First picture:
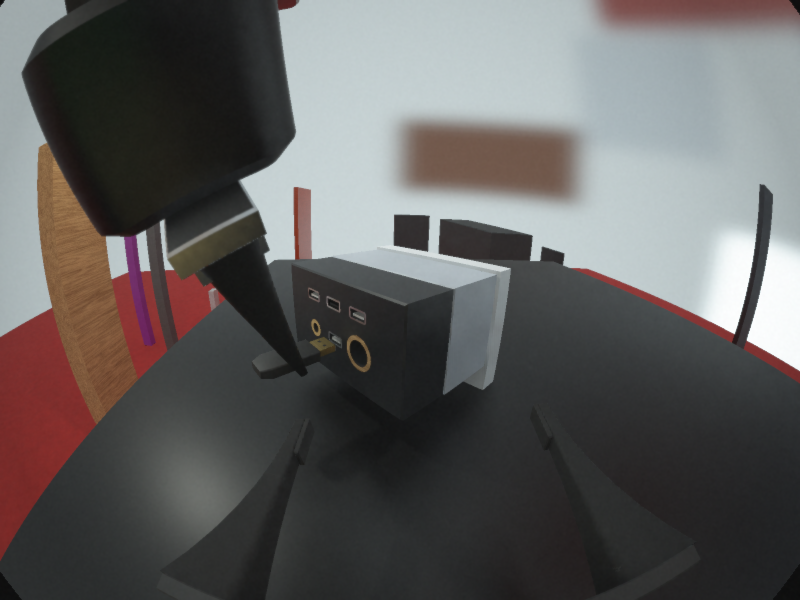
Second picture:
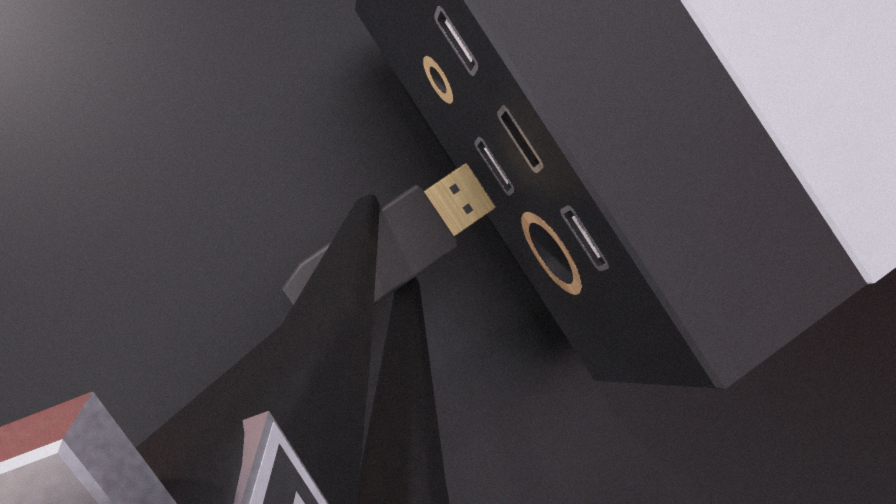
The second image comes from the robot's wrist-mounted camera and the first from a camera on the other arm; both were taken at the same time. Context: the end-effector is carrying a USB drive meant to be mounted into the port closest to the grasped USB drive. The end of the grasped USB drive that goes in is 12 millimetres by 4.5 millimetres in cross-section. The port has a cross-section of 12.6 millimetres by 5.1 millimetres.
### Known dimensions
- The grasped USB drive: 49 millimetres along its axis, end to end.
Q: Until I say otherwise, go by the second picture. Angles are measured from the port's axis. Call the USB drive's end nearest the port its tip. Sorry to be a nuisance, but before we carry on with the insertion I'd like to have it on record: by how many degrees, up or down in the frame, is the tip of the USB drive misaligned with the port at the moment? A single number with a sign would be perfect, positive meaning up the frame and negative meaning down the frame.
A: +2°
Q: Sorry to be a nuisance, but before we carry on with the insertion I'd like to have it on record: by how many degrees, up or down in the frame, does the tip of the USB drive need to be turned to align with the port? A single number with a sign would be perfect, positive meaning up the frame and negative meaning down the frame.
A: -2°
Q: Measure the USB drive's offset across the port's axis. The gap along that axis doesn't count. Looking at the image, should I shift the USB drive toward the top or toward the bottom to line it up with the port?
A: Shift it toward the top of the image.
